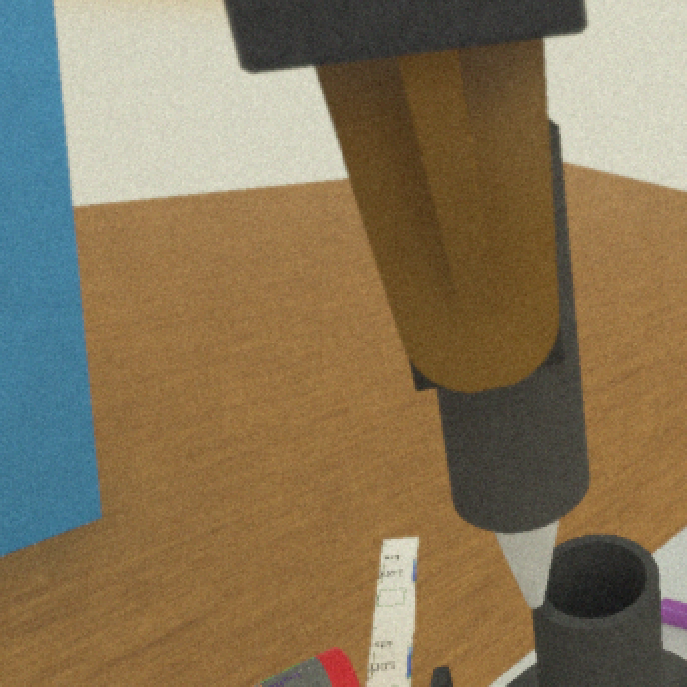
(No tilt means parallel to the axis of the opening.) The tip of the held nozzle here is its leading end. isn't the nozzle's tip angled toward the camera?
no
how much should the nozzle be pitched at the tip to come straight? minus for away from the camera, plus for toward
+2°
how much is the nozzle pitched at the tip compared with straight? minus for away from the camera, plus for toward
-2°
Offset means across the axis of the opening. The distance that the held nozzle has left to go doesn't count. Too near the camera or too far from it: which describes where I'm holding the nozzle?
Too near the camera.
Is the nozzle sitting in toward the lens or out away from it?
in
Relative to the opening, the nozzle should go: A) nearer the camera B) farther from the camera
B
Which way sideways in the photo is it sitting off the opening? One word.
left
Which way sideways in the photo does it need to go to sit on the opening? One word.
right
